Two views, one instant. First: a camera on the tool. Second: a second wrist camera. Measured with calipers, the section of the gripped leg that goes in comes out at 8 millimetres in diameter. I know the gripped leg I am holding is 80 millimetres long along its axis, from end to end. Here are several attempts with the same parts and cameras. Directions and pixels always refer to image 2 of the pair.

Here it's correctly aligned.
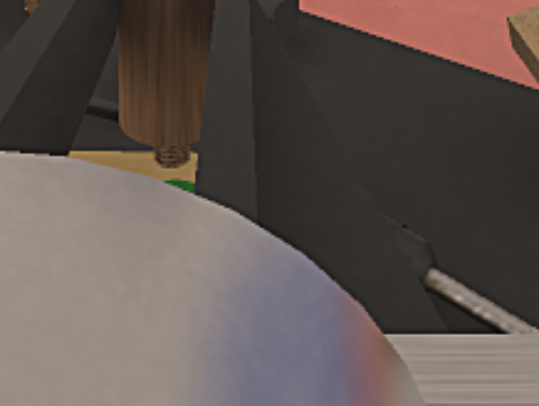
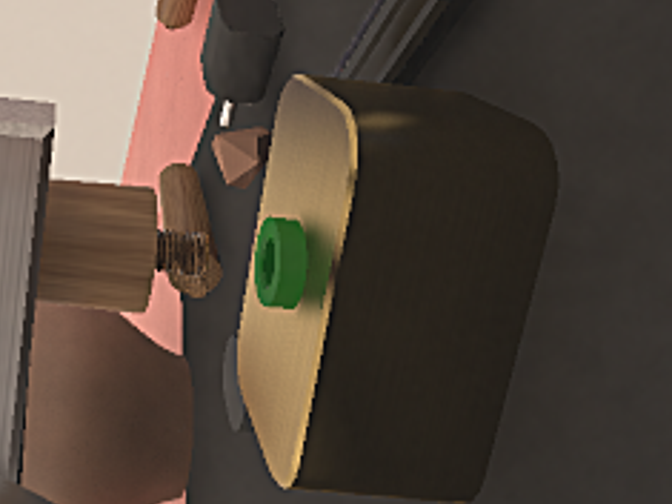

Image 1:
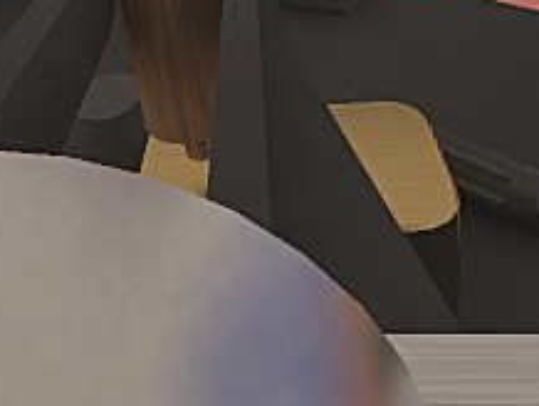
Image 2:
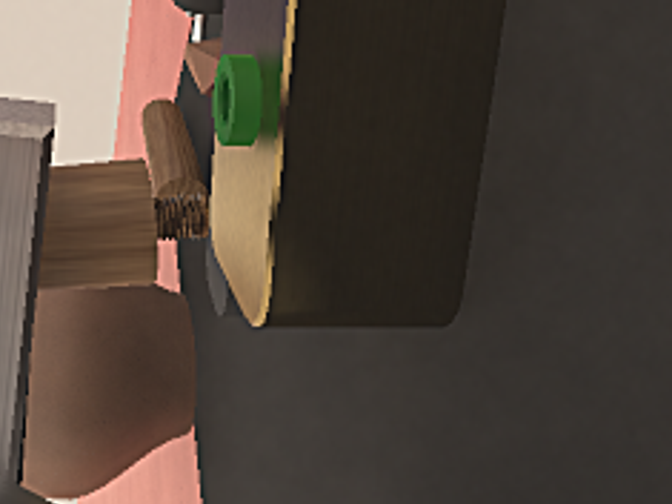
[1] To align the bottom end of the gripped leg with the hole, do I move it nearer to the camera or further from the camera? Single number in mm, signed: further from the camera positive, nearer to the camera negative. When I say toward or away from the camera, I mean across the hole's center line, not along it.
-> -6.5
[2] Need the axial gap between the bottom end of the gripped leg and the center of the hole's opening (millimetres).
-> 1.8

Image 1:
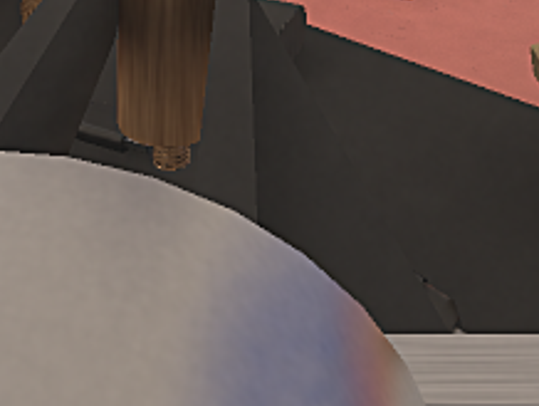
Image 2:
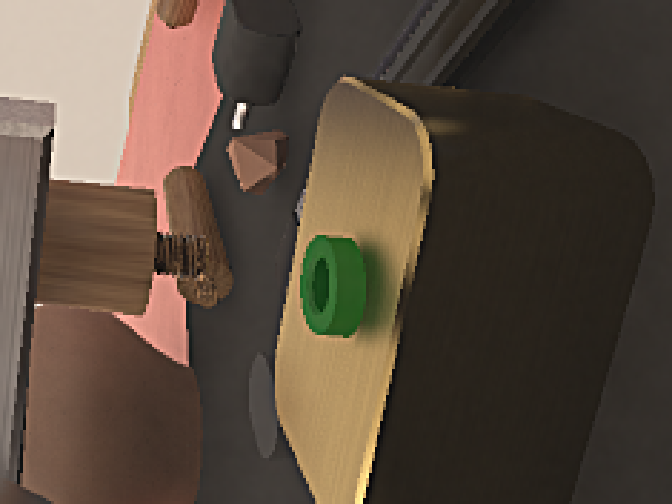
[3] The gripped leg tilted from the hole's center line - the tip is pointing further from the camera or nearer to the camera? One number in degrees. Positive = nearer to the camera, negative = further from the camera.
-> 2
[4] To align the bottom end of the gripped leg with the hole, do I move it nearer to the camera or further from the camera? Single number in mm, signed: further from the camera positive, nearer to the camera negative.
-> -12.5
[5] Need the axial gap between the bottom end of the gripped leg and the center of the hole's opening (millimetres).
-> 15.8

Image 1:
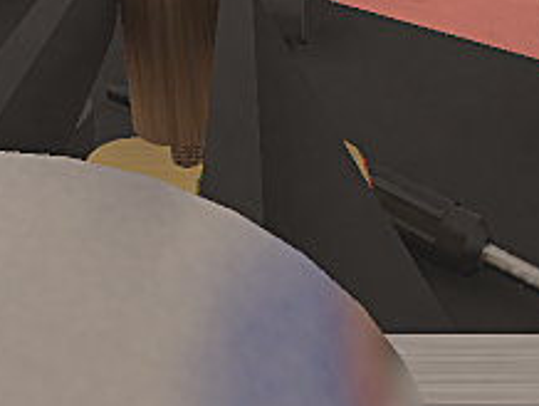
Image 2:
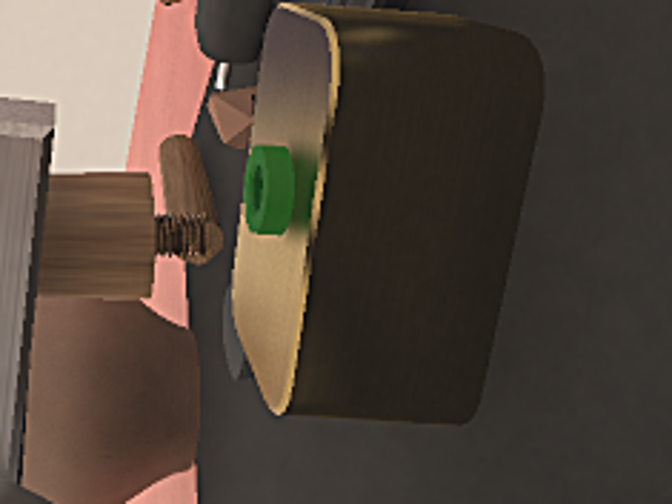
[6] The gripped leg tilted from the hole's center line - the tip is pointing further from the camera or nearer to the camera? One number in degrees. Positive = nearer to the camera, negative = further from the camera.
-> 1
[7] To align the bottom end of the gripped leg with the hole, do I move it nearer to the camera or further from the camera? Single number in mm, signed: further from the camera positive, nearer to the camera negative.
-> -1.7
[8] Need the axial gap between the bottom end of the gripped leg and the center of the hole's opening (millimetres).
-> 7.9

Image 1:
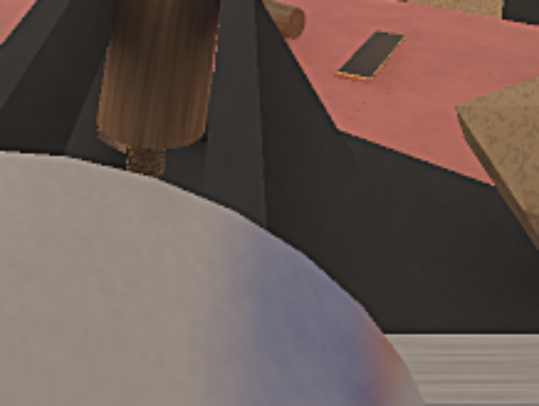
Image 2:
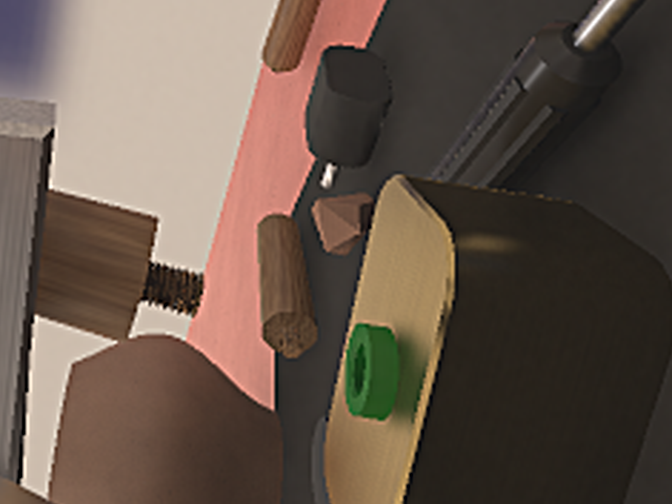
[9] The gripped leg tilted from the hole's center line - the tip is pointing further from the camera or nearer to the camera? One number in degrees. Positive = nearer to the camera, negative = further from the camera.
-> -2
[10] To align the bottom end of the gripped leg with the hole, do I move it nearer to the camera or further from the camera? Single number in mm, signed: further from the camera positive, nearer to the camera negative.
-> 8.4
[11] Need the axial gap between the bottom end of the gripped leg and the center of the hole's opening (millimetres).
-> 29.6
